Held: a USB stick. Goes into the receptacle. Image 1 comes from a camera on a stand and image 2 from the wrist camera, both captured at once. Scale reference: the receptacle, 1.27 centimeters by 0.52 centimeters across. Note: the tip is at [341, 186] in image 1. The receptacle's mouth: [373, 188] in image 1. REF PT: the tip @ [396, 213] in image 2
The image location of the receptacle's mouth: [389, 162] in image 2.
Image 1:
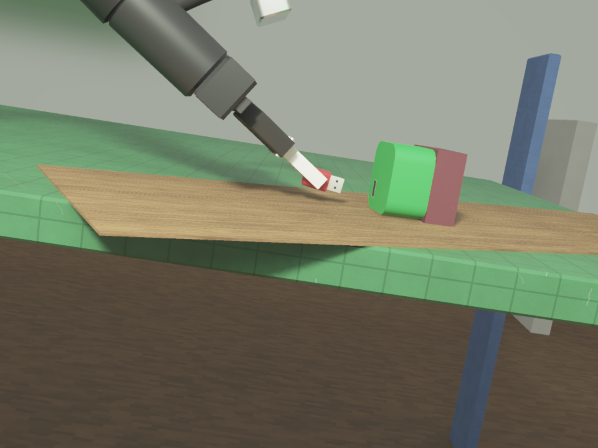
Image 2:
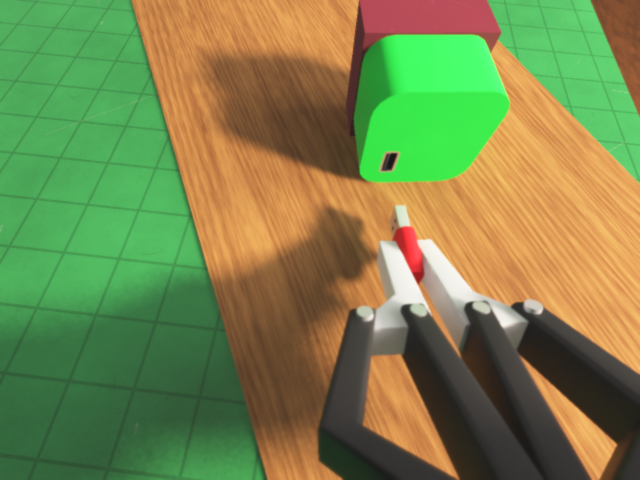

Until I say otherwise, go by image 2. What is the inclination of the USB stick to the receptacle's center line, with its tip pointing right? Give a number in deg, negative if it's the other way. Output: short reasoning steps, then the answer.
Tip at [396, 213]
20 mm back along its center line: [405, 253]
If it were straight, that would be at [404, 256]
The difference has a component of 2.2 px right
At about 2.55 px/mm, that's 2.2 / 2.55 = 0.9 mm
Its rear end leans asin(0.9 / 20) = 3° that way, so its tip points left
Final answer: -3

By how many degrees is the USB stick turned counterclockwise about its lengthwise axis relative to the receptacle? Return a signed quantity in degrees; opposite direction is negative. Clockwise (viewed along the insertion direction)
0

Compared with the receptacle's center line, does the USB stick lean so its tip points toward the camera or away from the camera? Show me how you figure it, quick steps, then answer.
If it were straight, the USB stick would be seen about 62° from end-on
It's seen about 54° from end-on
Its rear end leans 62 - 54 = 8° toward the camera, so its tip points away from the camera
Final answer: Away

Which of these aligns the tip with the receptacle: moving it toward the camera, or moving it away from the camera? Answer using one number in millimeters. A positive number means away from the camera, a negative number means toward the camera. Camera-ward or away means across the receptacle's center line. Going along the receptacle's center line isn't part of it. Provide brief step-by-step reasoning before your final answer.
Image 2: tip at [396, 213], receptacle at [389, 162]
Image 1: tip at [341, 186], receptacle at [373, 188]
Let g be the gap along the axis, d the offset away from image 2's camera, and s the offset to the right in image 2
s ≈ -0.5 mm
In image 2 it looks 22.2 mm out along the axis: 0.8 g + 0.6 d = 22.2
In image 1 it looks 1.6 mm across the axis (down is positive): 0.98 d - 0.22 s = 1.6
Solving: g = 26.6 mm, d = 1.5 mm
Final answer: -1.5
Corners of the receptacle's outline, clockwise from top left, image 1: [374, 180], [376, 181], [373, 196], [371, 195]
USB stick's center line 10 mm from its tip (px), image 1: [330, 182]
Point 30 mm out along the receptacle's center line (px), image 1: [338, 183]
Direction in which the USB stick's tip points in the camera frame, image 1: [0.95, 0.26, 0.20]
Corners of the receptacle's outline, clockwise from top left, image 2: [386, 153], [398, 153], [391, 170], [380, 170]
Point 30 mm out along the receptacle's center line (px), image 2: [398, 218]
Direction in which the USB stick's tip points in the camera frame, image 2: [-0.05, -0.84, 0.55]
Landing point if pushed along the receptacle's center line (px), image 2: [388, 164]
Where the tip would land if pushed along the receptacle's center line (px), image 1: [373, 190]

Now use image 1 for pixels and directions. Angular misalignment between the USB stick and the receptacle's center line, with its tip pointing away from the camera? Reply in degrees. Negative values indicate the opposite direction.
1
